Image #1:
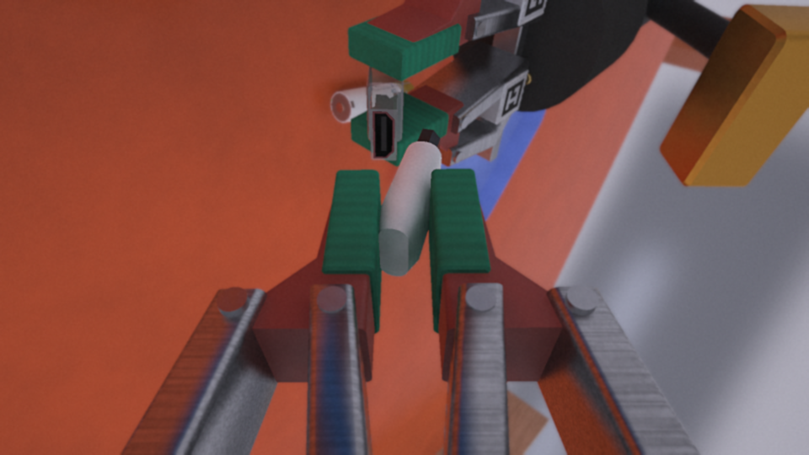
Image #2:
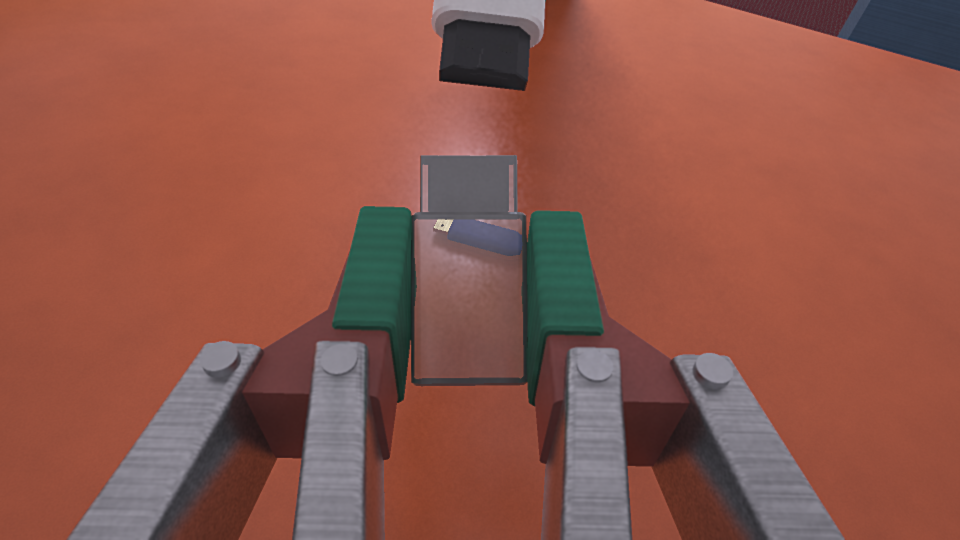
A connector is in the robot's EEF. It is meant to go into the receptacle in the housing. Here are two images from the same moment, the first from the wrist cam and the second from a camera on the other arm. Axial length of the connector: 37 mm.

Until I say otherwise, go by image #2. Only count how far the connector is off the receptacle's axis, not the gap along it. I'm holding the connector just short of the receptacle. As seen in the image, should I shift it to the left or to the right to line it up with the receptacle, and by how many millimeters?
To the left, 3 mm
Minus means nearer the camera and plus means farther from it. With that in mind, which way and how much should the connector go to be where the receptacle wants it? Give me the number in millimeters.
+12 mm
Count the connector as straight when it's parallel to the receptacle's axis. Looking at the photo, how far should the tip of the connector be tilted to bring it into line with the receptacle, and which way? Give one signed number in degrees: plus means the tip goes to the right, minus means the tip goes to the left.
5°
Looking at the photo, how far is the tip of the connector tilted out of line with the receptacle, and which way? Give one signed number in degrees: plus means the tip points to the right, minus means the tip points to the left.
-5°
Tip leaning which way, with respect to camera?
Toward the camera.
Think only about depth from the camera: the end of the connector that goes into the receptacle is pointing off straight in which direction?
Toward the camera
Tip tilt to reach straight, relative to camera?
14° away from the camera.
